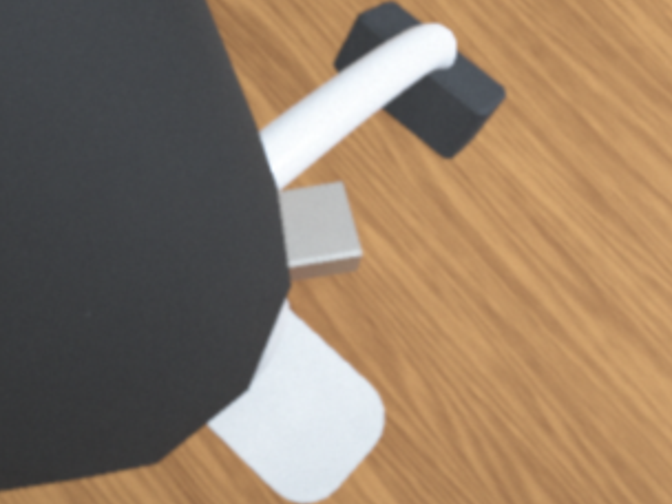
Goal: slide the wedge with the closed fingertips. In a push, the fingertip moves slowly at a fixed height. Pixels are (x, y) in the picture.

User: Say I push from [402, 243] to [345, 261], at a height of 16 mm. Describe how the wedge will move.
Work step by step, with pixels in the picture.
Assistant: In the picture, it goes mostly left.
The center of mass is at [305, 240].
The push's line passes below the center of mass.
Pushing left, below the center of mass, turns it clockwise.
Answer: It slides, and turns clockwise by about 15° (seen from above).
